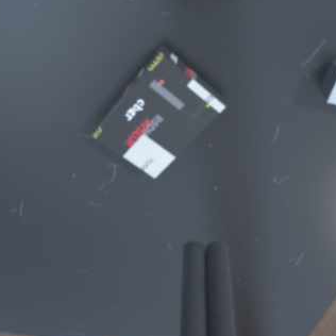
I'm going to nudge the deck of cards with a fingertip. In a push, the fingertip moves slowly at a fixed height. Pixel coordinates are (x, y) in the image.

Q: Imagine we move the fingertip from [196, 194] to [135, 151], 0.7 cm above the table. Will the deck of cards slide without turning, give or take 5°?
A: No.
